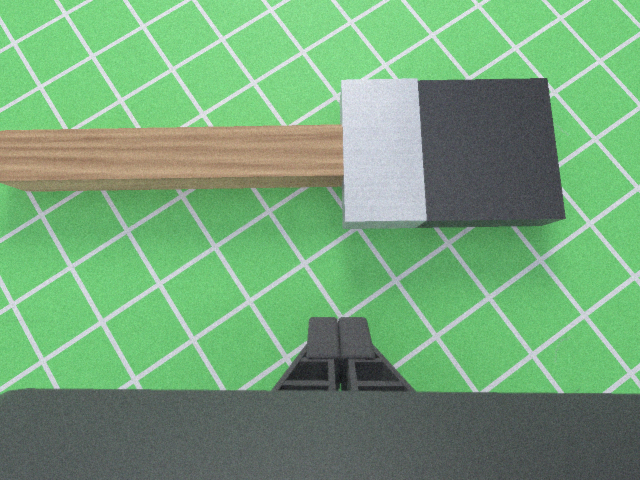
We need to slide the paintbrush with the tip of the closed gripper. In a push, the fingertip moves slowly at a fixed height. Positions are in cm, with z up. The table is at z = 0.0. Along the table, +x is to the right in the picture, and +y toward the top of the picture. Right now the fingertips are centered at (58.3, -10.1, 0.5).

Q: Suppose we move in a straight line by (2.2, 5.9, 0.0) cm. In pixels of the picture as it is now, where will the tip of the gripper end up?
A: (398, 162)

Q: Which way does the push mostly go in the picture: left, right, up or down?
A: up

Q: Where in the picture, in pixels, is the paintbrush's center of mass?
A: (332, 156)

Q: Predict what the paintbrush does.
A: It slides, and turns counterclockwise by about 15° (seen from above).

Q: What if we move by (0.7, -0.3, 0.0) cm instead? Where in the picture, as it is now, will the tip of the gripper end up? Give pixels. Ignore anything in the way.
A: (358, 343)
